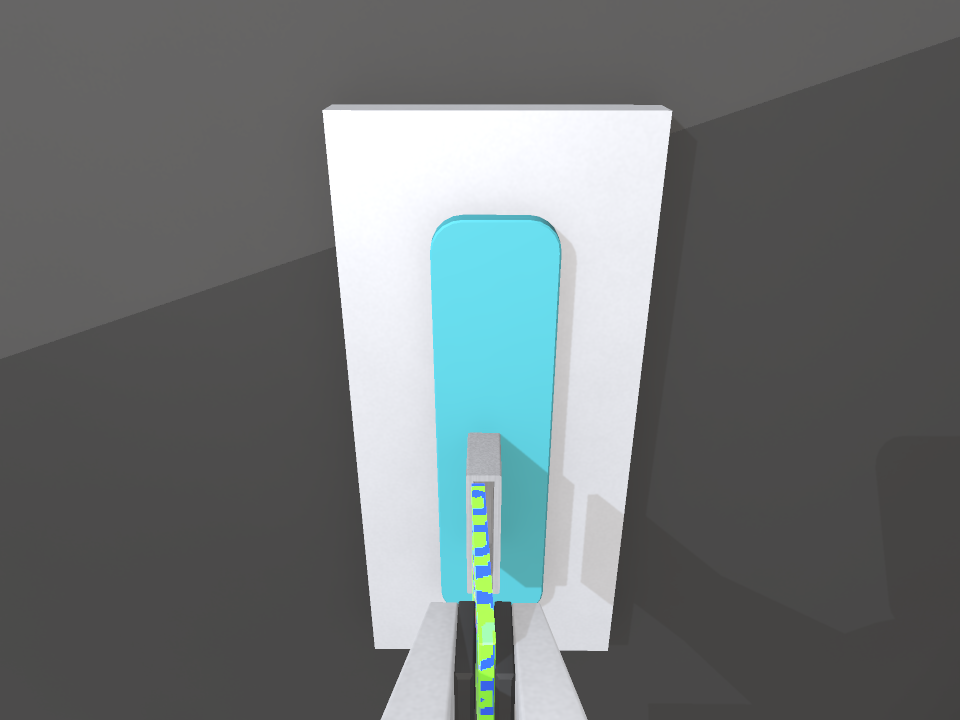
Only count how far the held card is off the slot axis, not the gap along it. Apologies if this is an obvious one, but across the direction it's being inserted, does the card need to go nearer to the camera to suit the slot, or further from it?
further
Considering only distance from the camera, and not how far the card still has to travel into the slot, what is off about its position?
It is too close to the camera
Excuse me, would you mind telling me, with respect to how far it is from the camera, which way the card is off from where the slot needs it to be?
Too near the camera
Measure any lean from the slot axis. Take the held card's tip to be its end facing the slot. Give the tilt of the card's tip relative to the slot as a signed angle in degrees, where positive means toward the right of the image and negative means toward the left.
-3°
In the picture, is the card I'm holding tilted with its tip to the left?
Yes
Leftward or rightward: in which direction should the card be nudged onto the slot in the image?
Rightward
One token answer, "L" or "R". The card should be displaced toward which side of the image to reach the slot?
R
